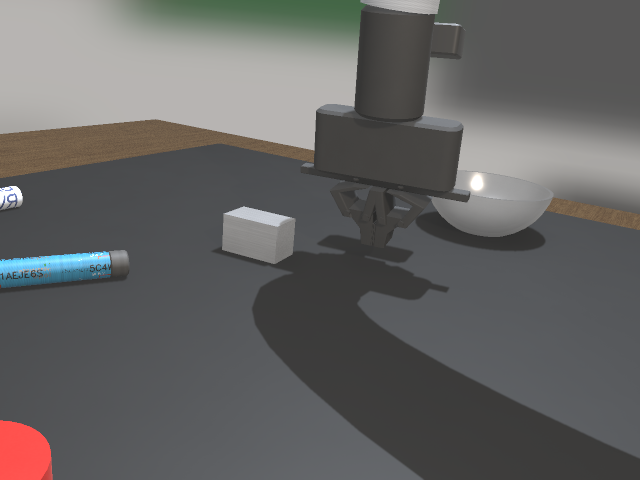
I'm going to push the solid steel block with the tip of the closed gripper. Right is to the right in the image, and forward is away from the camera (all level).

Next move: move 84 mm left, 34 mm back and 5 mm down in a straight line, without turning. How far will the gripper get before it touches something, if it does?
About 66 mm
